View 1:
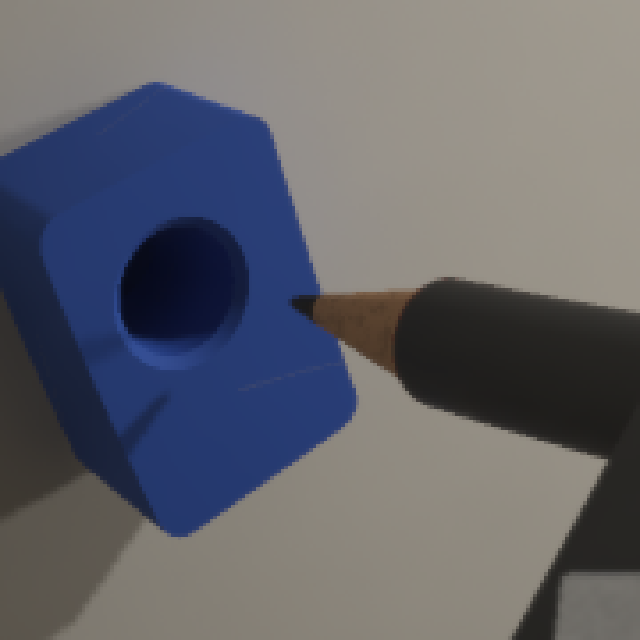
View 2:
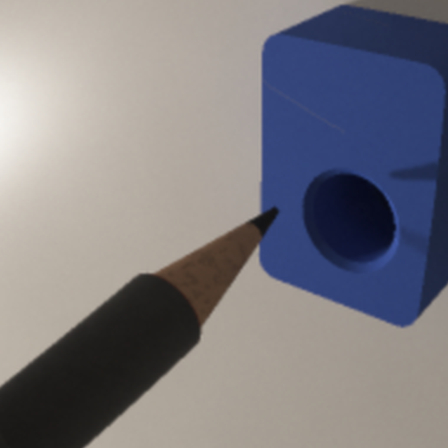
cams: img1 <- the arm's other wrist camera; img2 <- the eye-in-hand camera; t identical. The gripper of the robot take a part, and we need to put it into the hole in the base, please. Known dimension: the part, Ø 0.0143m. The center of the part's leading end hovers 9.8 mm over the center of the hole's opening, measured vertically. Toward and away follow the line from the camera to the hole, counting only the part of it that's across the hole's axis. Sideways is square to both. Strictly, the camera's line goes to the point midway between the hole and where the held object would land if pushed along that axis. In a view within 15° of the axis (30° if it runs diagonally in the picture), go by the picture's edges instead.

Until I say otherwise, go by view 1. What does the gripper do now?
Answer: Swing the part's rear end 6° down in the image and 7° away from the camera, pivoting on its leading end. Shift the part 5.8 mm down in the image and 8.6 mm towards the camera. Then guide it straight in.
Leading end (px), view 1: (293, 301)
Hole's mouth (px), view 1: (183, 294)
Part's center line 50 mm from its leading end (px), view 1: (566, 372)
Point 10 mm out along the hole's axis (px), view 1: (224, 317)
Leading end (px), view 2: (275, 210)
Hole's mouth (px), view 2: (349, 221)
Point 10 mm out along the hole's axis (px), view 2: (322, 244)
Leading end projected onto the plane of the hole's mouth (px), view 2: (304, 190)
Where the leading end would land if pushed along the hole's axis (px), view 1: (251, 280)
